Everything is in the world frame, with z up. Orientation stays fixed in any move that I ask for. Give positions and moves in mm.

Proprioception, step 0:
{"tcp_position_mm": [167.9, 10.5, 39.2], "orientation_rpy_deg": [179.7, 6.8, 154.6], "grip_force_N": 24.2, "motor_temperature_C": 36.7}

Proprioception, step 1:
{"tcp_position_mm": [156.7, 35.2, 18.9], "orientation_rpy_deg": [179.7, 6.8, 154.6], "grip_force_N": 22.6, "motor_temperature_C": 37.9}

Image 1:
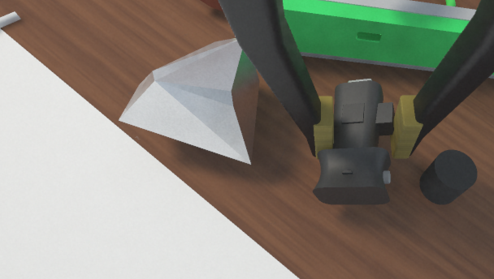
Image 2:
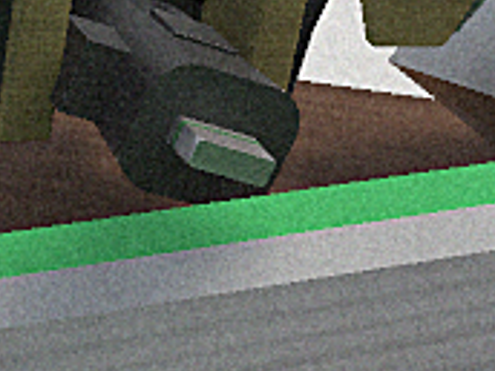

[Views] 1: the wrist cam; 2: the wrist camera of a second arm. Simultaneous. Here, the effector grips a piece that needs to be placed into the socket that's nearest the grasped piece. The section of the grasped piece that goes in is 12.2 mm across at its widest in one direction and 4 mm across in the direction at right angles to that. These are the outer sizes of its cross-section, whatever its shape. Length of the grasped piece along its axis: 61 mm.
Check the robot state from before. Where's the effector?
[156.7, 35.2, 18.9]
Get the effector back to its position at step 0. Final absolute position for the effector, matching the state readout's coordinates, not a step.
[167.9, 10.5, 39.2]
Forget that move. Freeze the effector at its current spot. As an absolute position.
[156.7, 35.2, 18.9]
